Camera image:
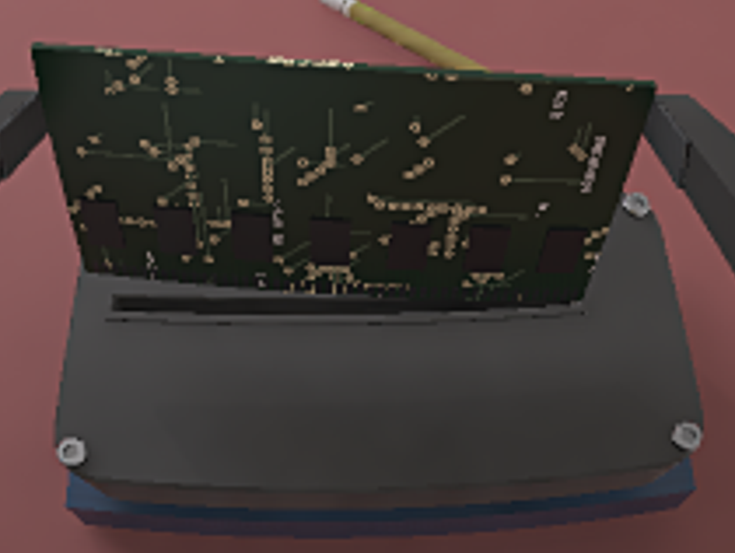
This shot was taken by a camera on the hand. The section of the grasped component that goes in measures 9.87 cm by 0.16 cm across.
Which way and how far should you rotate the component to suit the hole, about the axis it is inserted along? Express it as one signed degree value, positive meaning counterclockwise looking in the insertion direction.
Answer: +2°

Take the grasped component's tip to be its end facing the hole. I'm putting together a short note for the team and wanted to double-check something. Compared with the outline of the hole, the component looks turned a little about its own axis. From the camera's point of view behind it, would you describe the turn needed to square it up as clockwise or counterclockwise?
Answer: Counterclockwise

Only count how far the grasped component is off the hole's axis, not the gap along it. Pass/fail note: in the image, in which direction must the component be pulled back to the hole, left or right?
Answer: Right

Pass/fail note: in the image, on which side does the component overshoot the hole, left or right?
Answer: Left

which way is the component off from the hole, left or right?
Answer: left

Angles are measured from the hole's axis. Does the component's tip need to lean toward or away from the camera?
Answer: It needs to lean away from the camera.

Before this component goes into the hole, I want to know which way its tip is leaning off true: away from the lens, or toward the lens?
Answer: Toward the lens

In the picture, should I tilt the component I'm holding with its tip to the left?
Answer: No

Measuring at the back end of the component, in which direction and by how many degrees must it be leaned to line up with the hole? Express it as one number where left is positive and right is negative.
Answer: +5°

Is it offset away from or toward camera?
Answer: Toward
